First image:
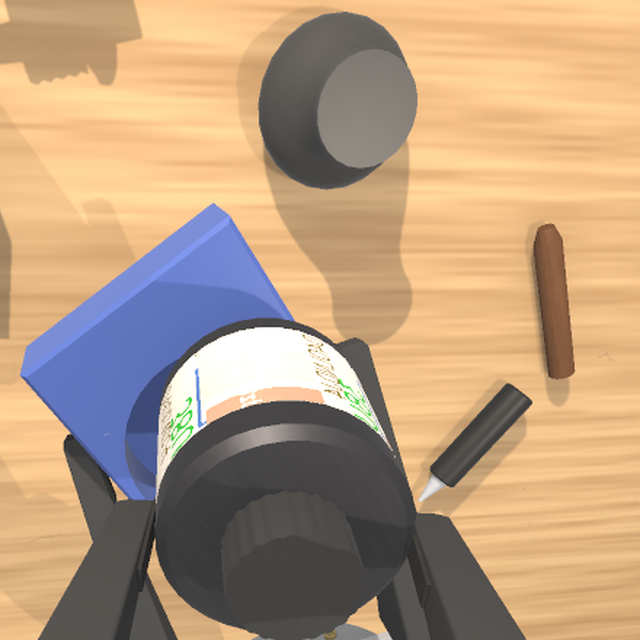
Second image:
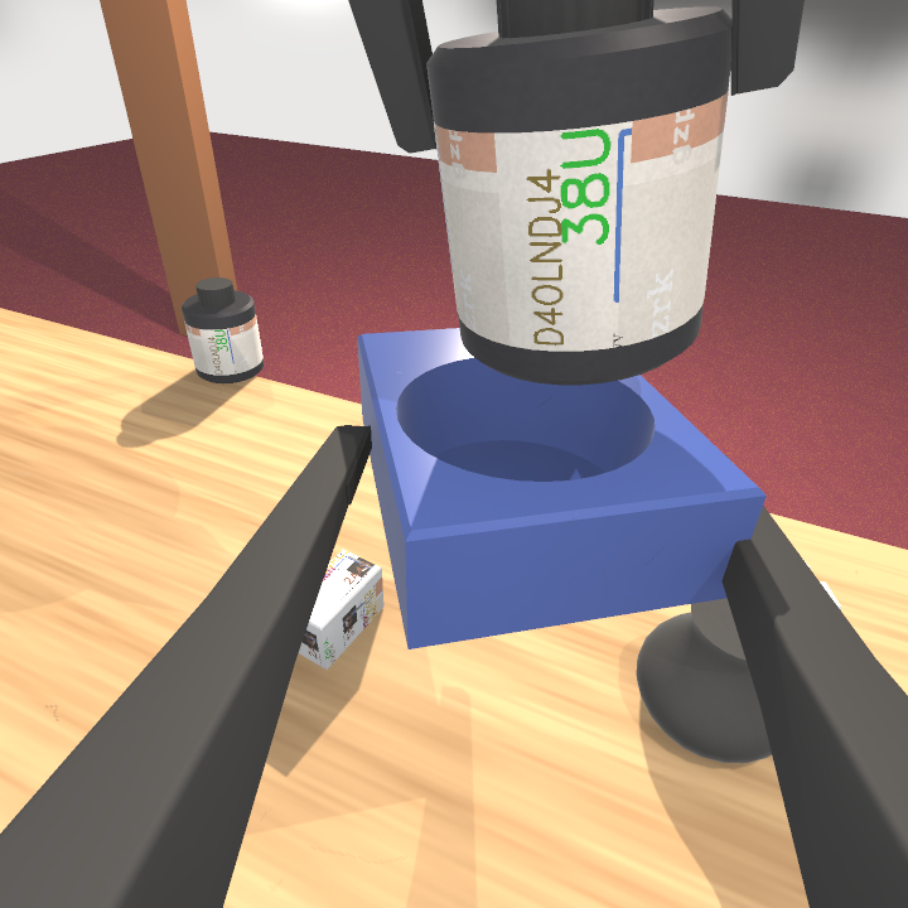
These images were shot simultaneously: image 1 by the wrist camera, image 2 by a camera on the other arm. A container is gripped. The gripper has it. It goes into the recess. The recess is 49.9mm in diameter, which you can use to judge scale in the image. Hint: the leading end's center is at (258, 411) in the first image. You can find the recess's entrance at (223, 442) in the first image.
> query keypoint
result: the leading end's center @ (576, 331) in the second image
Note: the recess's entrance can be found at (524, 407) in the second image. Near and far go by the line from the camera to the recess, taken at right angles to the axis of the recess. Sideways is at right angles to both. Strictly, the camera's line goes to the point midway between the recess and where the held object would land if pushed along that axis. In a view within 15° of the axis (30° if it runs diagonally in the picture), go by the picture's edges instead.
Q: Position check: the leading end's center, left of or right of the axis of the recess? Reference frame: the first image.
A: Right
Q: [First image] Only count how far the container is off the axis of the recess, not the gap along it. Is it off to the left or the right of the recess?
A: right
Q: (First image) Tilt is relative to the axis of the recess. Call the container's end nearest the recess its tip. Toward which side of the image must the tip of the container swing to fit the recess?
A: Left
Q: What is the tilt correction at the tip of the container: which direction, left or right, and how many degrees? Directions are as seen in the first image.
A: Left, 8°
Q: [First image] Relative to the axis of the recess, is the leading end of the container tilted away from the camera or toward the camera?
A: Toward
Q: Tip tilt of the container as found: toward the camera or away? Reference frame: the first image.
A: As found, the tip is tilted 3° toward the camera.
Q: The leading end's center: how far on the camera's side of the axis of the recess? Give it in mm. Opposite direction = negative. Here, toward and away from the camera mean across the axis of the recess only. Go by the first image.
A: 9.0
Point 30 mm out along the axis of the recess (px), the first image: (246, 498)
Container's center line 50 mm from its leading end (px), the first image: (285, 543)
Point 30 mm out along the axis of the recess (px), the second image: (538, 252)
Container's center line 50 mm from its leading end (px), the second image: (574, 31)
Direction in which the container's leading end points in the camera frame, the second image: [0.12, 0.80, 0.58]
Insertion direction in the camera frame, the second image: [-0.02, 0.84, 0.54]
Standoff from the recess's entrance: 12.2 mm
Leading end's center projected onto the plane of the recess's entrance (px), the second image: (569, 386)
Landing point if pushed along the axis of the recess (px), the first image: (248, 393)
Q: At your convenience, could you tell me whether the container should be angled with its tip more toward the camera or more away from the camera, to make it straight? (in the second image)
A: Toward
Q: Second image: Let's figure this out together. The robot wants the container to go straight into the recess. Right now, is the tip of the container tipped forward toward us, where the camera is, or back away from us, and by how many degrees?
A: Back away from us, 4 degrees.
